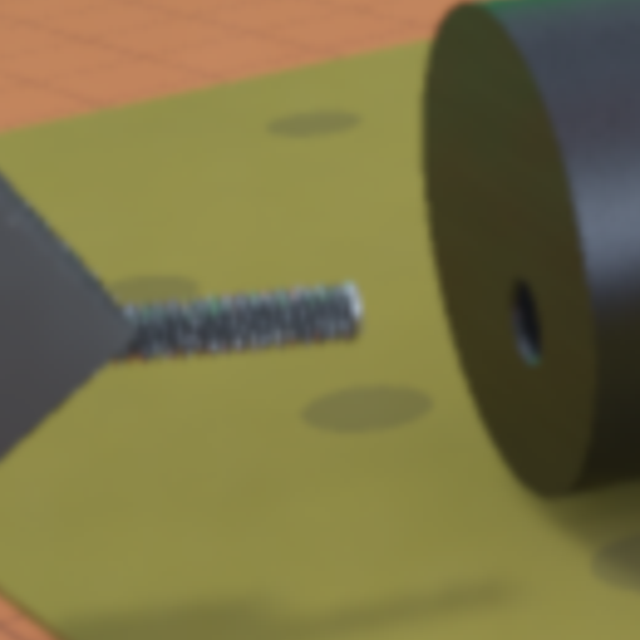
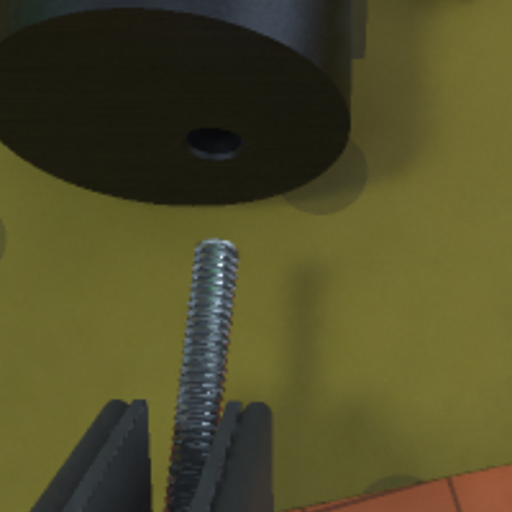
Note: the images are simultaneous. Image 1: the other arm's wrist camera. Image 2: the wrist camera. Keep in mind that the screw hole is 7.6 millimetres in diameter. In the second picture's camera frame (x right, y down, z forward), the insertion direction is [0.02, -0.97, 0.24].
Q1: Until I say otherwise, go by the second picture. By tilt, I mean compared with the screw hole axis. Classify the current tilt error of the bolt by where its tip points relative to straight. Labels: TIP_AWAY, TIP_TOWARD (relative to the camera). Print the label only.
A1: TIP_AWAY
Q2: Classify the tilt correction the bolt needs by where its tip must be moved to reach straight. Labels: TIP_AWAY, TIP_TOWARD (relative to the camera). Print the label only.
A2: TIP_TOWARD
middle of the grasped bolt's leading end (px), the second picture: (217, 248)
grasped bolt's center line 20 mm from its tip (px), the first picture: (143, 332)
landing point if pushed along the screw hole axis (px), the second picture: (223, 126)
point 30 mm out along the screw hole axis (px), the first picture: (229, 376)
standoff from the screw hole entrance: 17.6 mm
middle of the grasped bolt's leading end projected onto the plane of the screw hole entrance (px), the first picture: (528, 279)
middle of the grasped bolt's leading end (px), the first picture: (354, 312)
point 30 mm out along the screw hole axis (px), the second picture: (203, 350)
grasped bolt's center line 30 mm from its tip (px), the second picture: (191, 470)
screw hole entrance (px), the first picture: (525, 320)
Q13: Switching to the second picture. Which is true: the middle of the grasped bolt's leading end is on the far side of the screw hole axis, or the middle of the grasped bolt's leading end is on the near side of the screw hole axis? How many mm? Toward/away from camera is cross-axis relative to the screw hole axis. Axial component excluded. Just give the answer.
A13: near side, 4.8 mm
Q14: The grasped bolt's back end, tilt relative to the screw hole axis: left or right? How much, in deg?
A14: left, 4°
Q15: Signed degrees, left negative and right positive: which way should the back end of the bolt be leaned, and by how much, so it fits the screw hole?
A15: +4°
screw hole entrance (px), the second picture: (213, 144)
